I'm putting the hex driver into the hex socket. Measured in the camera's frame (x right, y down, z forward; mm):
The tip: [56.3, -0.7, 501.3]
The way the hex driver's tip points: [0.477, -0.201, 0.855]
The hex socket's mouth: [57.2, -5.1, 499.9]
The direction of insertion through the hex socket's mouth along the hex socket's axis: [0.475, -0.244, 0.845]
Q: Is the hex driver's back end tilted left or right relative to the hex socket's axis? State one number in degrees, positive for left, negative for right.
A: 0.2

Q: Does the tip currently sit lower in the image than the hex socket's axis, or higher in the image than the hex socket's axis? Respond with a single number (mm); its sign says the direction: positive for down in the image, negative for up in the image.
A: 4.7

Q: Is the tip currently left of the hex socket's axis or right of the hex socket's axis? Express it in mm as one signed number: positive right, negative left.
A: -0.9

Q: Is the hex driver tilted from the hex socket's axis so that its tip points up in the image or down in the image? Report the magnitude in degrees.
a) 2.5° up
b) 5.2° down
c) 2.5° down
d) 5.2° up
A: c
